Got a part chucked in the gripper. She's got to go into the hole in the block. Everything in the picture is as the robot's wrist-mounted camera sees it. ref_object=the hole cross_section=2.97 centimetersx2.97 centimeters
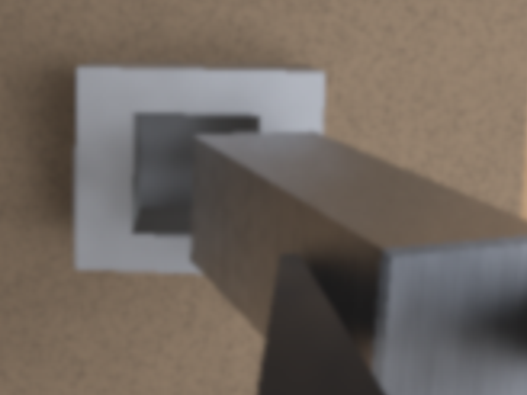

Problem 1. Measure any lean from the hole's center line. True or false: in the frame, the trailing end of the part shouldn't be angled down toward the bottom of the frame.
True

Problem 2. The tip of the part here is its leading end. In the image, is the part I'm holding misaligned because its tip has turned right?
No

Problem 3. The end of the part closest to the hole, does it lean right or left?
It leans left.

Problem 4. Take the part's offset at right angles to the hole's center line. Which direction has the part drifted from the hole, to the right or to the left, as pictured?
It has drifted to the right.
